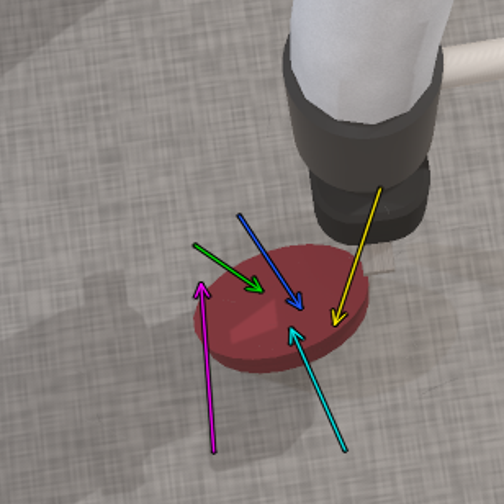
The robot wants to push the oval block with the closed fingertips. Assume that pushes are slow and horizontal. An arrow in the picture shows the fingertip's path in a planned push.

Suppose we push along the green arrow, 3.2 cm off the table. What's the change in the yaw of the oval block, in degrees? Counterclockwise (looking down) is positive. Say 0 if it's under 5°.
0

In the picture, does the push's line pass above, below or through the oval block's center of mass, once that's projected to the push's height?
Through it

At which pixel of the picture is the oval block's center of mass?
(284, 310)

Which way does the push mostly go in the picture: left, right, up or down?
right

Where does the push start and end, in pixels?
From (194, 245) to (261, 290)
